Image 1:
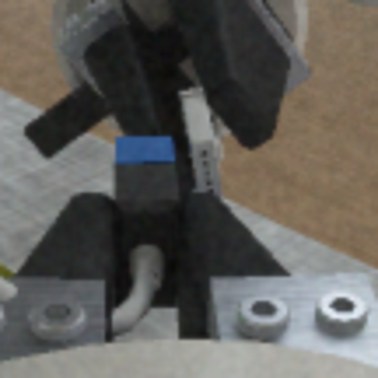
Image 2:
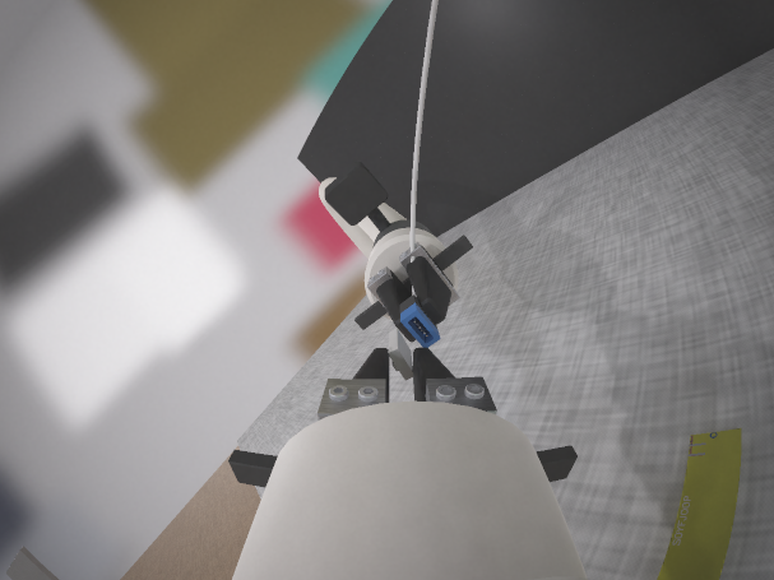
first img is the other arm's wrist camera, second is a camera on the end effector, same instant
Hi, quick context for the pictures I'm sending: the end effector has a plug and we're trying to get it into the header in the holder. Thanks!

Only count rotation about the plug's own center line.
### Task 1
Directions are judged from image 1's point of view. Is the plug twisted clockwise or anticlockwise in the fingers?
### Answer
clockwise
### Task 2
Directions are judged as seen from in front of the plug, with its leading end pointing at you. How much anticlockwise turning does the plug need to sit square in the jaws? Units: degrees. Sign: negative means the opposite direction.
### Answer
28
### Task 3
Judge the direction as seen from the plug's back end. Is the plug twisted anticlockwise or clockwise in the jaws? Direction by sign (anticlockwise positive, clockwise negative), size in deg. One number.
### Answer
28
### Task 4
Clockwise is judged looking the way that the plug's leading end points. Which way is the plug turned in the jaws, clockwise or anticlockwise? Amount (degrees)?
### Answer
28° anticlockwise
